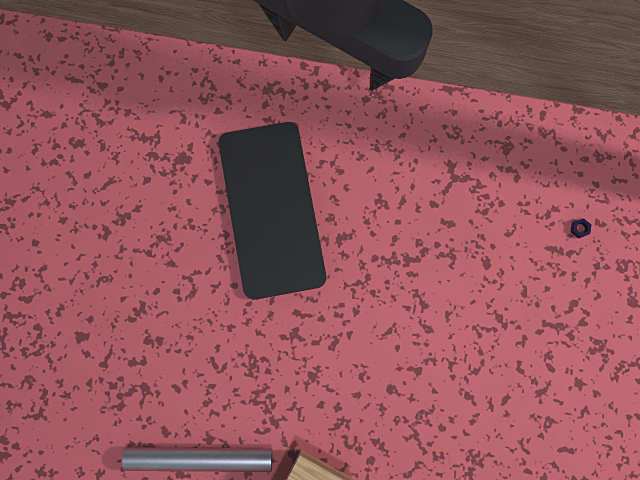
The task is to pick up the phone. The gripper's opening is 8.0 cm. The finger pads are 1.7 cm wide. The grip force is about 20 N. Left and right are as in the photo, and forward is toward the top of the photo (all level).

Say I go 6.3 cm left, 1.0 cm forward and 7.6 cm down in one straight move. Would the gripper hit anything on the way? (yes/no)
no
